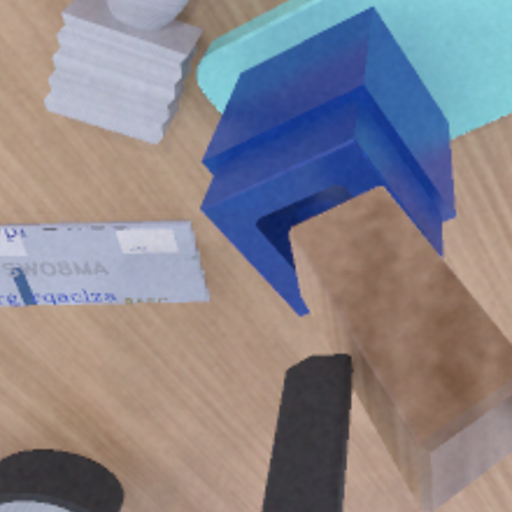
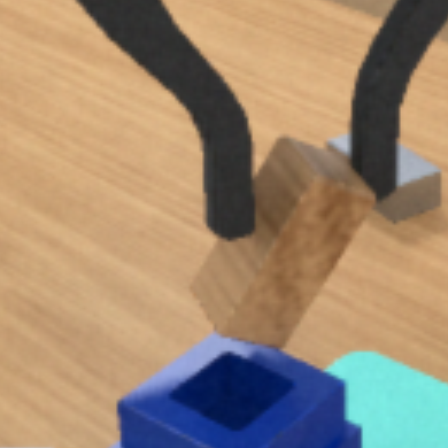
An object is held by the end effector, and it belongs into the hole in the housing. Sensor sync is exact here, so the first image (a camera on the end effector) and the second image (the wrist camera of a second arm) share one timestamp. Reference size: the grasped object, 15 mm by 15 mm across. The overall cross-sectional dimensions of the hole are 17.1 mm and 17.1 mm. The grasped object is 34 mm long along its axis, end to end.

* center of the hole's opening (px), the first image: x=324, y=236
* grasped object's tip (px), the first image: x=339, y=237
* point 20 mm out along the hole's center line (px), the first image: x=306, y=345
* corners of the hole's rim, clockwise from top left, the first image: x=251, y=221, x=341, y=181, x=395, y=251, x=309, y=286
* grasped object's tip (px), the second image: x=233, y=321
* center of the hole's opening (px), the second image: x=232, y=389
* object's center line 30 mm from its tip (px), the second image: x=317, y=185
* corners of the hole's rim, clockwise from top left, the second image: x=164, y=395, x=227, y=349, x=299, y=383, x=238, y=433
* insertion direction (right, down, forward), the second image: [0.01, 0.87, 0.49]
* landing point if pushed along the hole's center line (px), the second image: x=235, y=358
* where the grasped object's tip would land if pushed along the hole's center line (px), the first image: x=344, y=197

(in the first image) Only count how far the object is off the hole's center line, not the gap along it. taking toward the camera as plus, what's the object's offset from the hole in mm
+8.9 mm

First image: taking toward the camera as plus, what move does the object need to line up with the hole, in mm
-8.9 mm

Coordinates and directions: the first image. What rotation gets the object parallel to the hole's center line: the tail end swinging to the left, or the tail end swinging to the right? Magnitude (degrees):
left, 32°

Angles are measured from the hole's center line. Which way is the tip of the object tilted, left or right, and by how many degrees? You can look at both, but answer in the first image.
Left, 32 degrees

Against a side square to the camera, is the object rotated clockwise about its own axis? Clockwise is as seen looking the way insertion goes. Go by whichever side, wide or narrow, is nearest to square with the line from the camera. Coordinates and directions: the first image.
yes

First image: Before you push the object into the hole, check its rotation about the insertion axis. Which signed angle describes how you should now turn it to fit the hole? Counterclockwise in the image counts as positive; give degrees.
+26°

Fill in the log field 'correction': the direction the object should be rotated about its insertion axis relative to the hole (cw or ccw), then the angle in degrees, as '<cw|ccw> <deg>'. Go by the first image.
ccw 26

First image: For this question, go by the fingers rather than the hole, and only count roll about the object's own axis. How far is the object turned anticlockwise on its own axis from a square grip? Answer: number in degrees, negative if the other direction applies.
-2

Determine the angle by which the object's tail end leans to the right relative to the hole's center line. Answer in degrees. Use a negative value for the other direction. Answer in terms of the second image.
+31
